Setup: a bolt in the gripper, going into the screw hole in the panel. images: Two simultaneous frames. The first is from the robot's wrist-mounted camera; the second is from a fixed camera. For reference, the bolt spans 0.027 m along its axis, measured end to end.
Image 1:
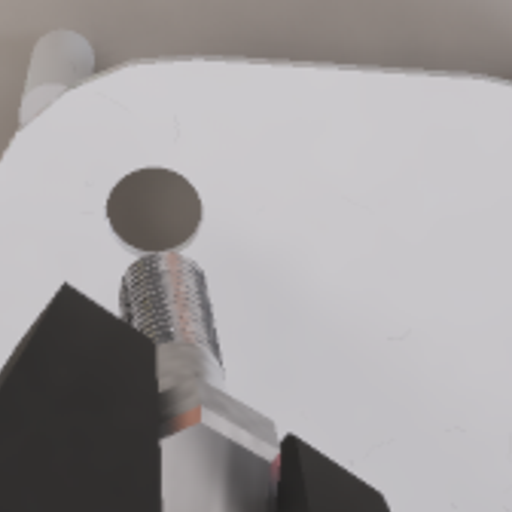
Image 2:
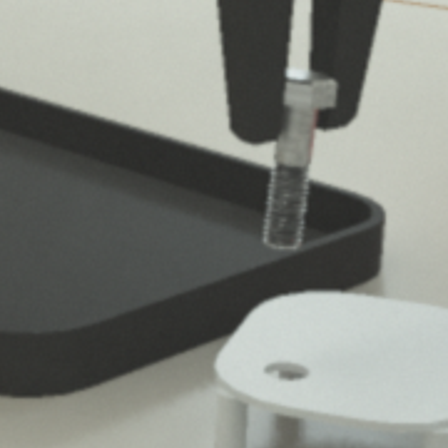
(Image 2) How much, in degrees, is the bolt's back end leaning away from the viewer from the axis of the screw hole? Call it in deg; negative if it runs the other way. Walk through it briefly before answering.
Tip at (281, 244)
20 mm back along its center line: (297, 120)
If it were straight, that would be at (289, 121)
The difference has a component of 2.3 px away from the viewer
At about 1.72 px/mm, that's 2.3 / 1.72 = 1.3 mm
Its back end leans asin(1.3 / 20) = 4° that way, so its tip points toward the viewer
Answer: 4
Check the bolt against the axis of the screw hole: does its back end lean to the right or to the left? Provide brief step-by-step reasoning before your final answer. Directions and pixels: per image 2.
Tip at (281, 244)
20 mm back along its center line: (297, 120)
If it were straight, that would be at (289, 121)
The difference has a component of 8.1 px to the right
At about 6.49 px/mm, that's 8.1 / 6.49 = 1.2 mm
Its back end leans asin(1.2 / 20) = 3° that way, so its tip points to the left
Answer: right
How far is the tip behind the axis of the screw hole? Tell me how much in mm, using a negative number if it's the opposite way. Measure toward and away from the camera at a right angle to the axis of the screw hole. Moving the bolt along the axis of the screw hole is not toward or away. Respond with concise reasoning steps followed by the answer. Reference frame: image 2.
Image 2: tip at (281, 244), screw hole at (286, 371)
Image 1: tip at (162, 290), screw hole at (154, 213)
Let g be the gap along the axis, d the offset away from image 2's camera, and s the offset to the right in image 2
s ≈ -2.2 mm
In image 2 it looks 19.8 mm out along the axis: 0.92 g + 0.39 d = 19.8
In image 1 it looks 0.8 mm across the axis (right is positive): 0.98 d + 0.2 s = 0.8
Solving: g = 21.0 mm, d = 1.3 mm
Answer: 1.3
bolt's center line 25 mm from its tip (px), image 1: (191, 478)
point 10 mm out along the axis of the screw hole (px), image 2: (290, 312)
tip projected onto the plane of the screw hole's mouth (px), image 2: (273, 367)
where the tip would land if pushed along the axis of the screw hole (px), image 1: (165, 183)
